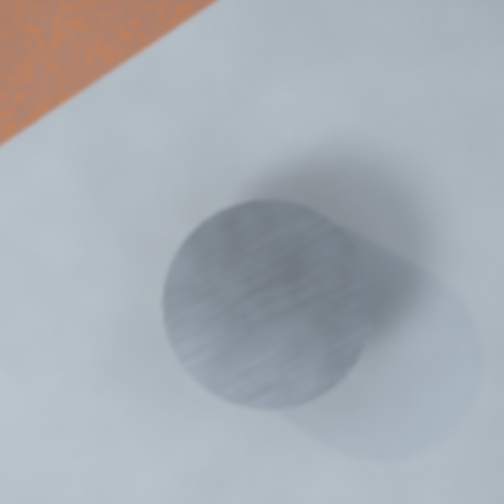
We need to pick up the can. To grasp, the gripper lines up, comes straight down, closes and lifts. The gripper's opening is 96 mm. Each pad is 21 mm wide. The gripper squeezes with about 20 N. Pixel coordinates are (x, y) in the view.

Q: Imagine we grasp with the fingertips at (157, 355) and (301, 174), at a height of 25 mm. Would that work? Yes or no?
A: Yes
